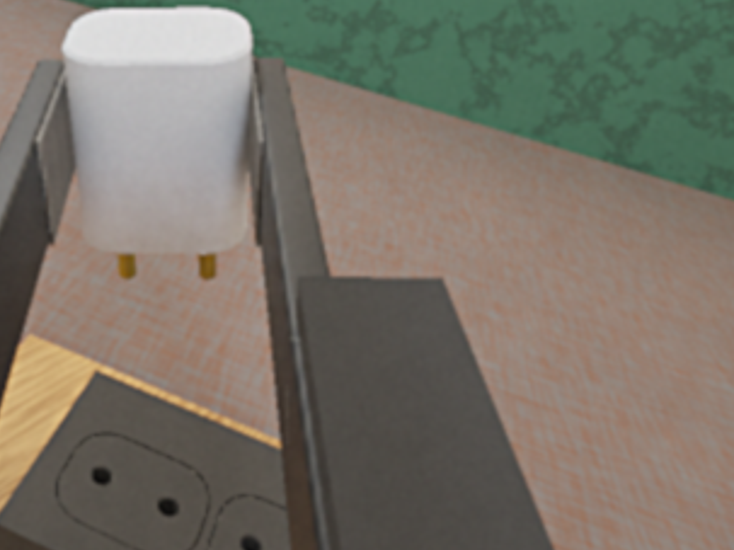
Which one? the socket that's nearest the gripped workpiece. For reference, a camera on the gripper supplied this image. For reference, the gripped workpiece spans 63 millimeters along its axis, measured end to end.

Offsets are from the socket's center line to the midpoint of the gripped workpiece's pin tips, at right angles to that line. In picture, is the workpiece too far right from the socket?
No
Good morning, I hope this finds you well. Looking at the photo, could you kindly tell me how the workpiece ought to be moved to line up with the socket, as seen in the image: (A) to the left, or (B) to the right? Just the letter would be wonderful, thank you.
B
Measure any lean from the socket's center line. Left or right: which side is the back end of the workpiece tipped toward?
Left
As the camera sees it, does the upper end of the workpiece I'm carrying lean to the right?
No
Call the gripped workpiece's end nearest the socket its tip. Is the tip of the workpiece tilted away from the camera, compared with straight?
Yes
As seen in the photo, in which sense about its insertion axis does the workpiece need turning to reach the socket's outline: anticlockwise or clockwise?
clockwise
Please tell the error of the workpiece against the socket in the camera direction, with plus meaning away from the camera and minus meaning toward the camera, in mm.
+1 mm
